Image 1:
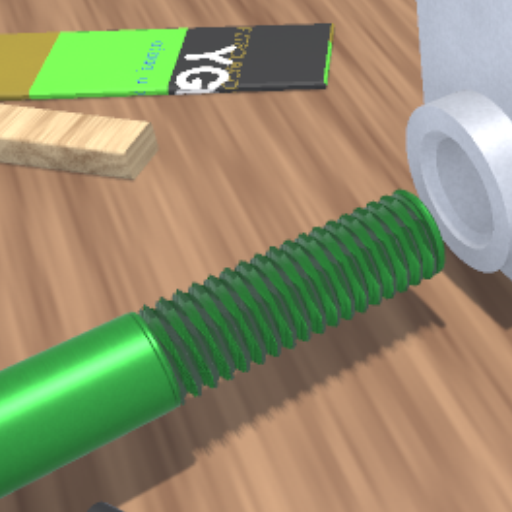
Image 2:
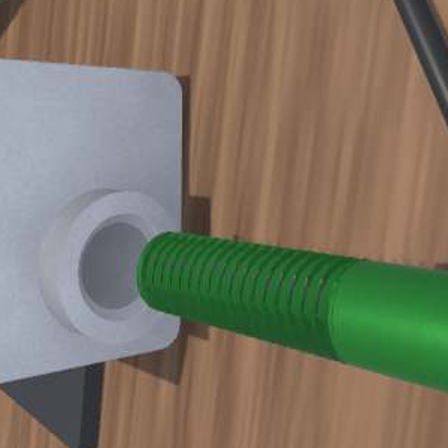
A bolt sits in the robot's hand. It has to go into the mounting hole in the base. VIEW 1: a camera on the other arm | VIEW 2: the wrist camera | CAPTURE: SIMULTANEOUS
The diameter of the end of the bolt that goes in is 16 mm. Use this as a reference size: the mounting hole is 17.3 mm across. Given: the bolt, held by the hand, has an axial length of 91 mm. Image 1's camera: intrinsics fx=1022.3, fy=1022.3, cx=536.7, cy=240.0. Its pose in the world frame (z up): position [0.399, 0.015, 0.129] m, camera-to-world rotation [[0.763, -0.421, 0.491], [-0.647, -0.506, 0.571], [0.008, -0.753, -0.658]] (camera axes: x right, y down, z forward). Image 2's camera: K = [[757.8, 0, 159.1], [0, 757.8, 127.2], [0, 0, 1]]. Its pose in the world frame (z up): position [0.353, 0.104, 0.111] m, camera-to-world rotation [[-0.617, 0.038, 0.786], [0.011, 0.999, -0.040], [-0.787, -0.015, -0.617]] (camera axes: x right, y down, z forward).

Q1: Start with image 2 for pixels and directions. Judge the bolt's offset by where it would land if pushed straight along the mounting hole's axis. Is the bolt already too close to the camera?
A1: No
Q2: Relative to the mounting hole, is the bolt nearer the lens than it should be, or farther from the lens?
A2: Farther
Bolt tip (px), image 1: [420, 231]
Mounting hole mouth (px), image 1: [455, 190]
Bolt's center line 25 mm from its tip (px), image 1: [286, 295]
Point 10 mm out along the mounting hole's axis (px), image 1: [404, 214]
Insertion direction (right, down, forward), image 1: [0.79, -0.40, 0.47]
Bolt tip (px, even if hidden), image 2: [166, 270]
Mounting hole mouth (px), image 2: [123, 267]
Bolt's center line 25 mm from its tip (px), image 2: [258, 290]
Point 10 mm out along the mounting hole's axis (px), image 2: [154, 274]
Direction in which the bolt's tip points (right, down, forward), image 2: [-0.61, 0.02, 0.79]
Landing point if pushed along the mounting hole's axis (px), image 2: [144, 265]
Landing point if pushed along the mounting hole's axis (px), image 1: [456, 214]
